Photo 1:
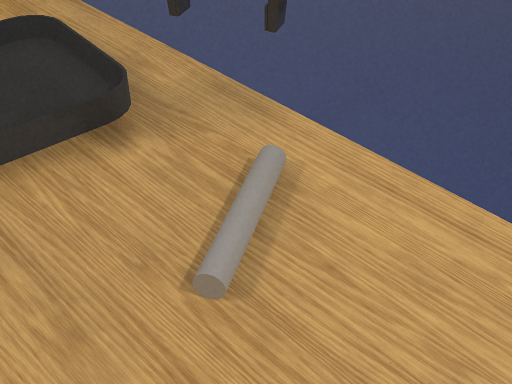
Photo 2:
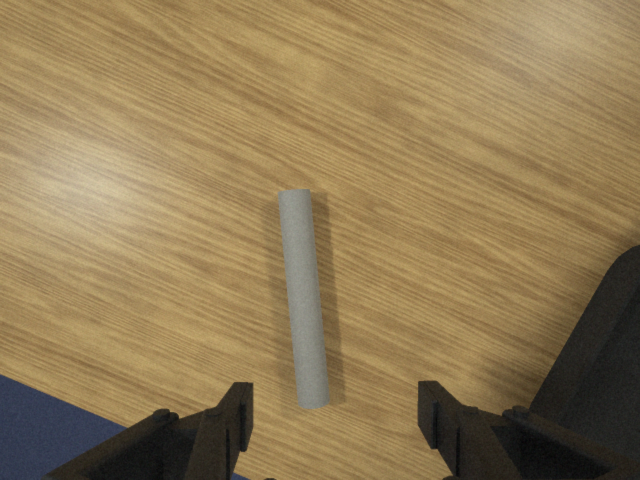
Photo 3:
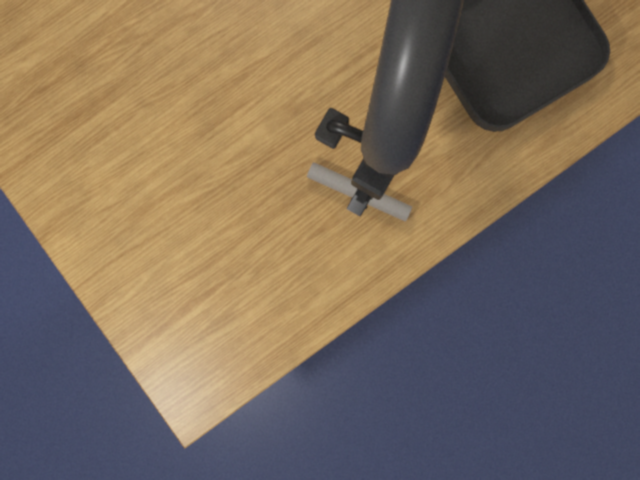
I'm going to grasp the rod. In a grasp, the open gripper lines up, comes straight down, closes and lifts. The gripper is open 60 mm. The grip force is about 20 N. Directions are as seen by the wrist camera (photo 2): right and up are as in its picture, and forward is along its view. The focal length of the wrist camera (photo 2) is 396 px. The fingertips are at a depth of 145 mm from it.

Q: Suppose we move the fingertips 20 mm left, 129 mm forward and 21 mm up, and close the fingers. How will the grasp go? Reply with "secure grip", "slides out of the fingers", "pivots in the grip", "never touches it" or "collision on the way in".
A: never touches it
